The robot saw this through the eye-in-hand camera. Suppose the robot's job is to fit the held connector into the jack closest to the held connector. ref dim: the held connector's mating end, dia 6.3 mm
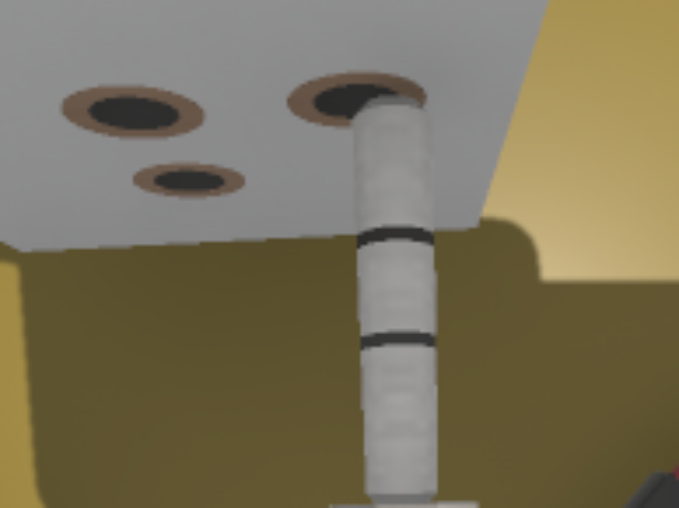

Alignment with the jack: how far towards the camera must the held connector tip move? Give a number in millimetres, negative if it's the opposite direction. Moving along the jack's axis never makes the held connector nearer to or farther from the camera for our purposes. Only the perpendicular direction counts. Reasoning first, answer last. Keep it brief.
Leading end at (391, 108), jack at (357, 101)
Gap along the axis ≈ 1.1 mm
Pushed straight in, it lands at (391, 90)
Its miss has a component of 9.3 px closer to the camera
Scale that way ≈ 5.06 px/mm
Offset = 9.3 / 5.06 = 1.8 mm
Final answer: -1.8

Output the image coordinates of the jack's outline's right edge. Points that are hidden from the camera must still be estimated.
(401, 99)

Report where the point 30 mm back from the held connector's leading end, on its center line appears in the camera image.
(402, 504)

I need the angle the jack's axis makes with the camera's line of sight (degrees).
72 degrees

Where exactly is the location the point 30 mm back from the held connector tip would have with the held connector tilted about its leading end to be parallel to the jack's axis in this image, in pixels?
(409, 503)
